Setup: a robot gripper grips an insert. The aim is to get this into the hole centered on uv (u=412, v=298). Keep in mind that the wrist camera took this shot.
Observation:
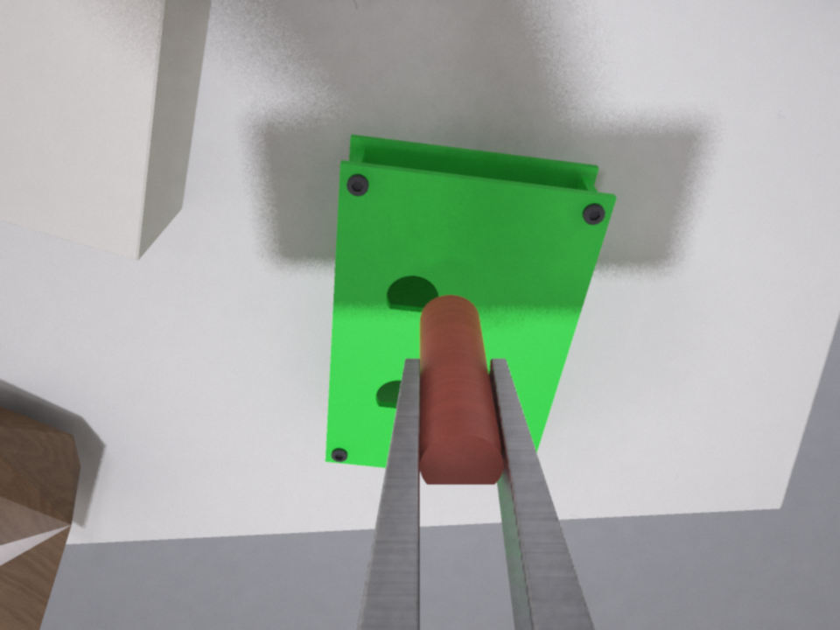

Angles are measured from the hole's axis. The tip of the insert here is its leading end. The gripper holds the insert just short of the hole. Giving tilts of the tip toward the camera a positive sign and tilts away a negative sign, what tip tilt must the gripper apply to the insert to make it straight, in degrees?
+3.9°
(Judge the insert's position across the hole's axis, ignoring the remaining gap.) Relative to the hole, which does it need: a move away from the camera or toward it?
away
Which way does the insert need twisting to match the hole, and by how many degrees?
Clockwise, 6.9°
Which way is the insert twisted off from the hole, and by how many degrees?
Counterclockwise, 6.9°
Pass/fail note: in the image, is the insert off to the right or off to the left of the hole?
Off to the right
